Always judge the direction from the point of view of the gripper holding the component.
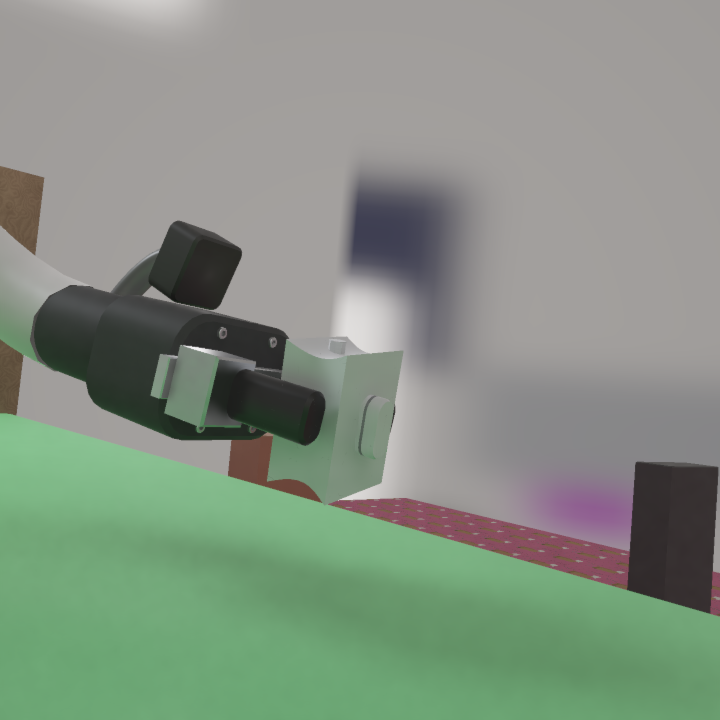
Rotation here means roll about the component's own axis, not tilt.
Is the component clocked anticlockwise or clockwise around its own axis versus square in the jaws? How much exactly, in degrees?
Clockwise, 9°

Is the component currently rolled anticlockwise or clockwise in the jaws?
Clockwise
